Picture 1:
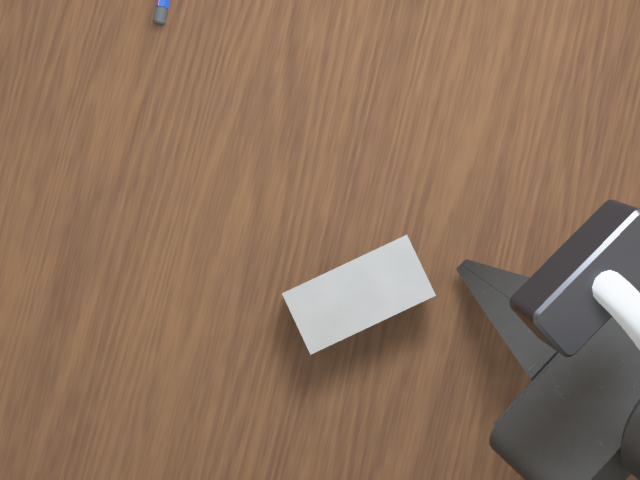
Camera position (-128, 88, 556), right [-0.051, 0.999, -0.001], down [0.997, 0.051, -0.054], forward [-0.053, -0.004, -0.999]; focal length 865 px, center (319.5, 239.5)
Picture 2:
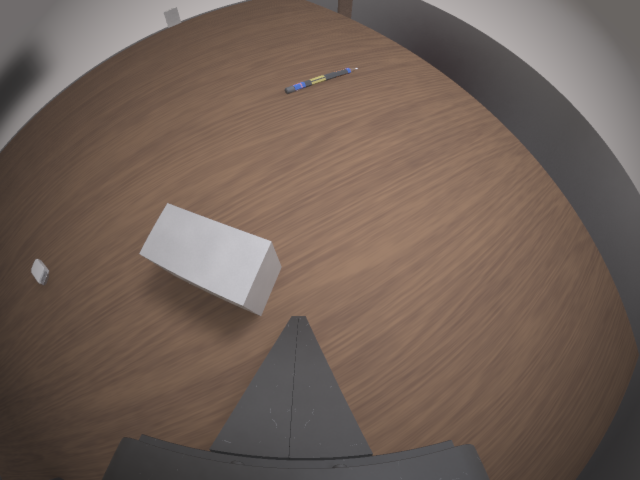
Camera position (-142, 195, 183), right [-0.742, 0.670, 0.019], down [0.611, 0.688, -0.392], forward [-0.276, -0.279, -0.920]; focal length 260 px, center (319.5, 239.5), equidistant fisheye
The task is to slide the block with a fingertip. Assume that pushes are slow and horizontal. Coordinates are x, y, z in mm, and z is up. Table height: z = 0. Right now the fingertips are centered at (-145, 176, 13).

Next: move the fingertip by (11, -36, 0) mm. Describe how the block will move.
It slides along with almost no turn.
